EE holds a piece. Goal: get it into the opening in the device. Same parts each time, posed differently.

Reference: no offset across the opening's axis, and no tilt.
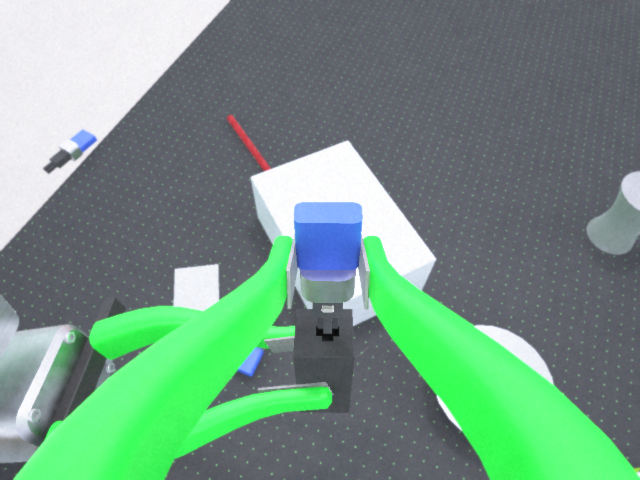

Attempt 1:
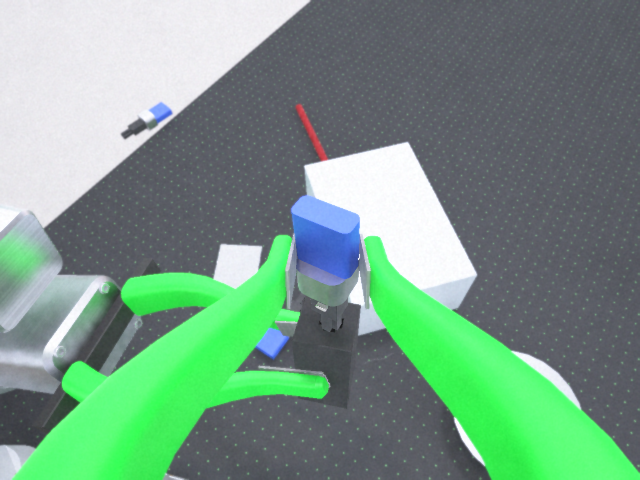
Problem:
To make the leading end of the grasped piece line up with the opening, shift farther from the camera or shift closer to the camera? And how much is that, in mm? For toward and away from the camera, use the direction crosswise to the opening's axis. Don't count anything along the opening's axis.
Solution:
farther, 1 mm
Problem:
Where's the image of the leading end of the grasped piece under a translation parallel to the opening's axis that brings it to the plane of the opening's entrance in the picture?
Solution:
[330, 324]
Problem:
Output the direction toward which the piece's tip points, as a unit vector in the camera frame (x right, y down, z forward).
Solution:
[0.04, 0.65, 0.76]

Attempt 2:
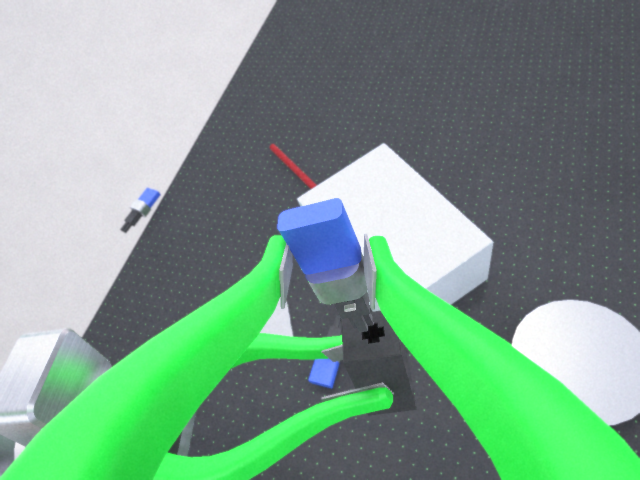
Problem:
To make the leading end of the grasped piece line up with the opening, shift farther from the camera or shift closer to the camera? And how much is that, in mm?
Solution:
farther, 2 mm
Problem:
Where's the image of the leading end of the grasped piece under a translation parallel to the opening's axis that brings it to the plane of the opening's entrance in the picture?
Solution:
[369, 340]
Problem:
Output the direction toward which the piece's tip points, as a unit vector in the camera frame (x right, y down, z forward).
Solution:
[0.33, 0.64, 0.70]
